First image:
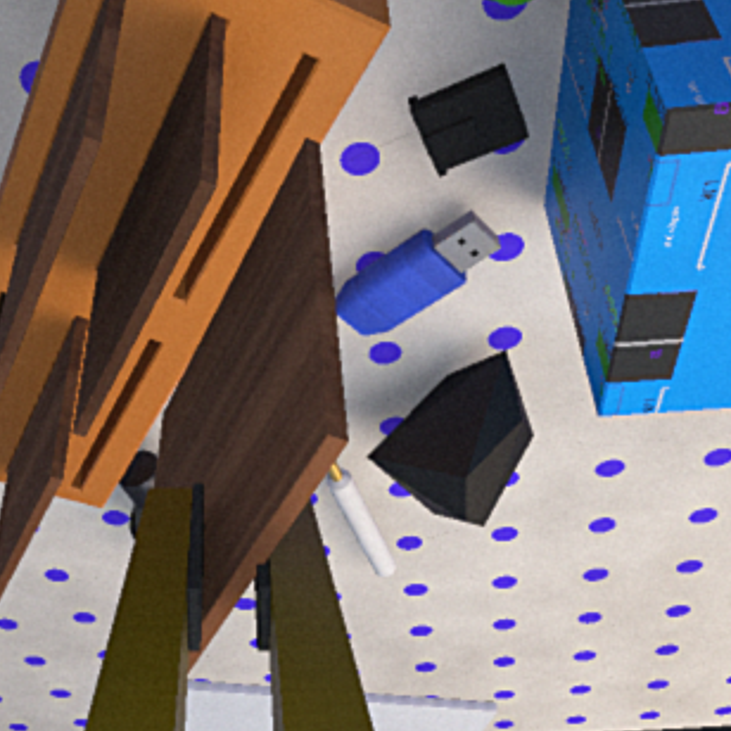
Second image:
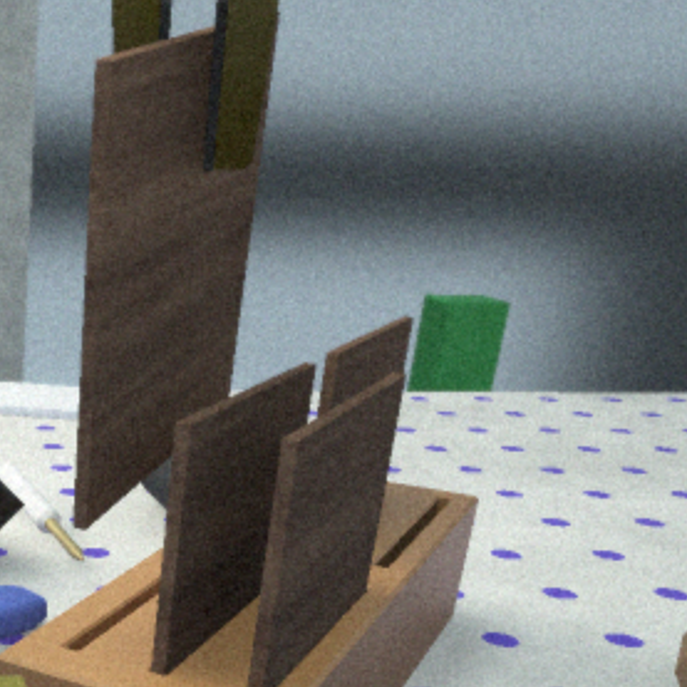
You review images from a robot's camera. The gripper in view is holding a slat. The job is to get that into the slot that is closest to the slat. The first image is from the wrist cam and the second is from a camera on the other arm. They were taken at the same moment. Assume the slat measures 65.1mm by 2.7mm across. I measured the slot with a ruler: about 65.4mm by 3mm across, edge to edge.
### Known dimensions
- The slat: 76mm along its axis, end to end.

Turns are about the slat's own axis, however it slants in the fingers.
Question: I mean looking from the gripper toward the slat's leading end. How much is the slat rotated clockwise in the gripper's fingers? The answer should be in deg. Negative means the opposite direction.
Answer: 24
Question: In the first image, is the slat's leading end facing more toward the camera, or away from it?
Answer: away
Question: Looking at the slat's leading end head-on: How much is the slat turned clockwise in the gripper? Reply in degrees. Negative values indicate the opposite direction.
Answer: -24
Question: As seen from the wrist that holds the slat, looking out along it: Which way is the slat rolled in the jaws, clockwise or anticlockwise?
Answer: clockwise
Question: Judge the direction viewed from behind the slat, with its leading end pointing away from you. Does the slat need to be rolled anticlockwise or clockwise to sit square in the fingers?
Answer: anticlockwise
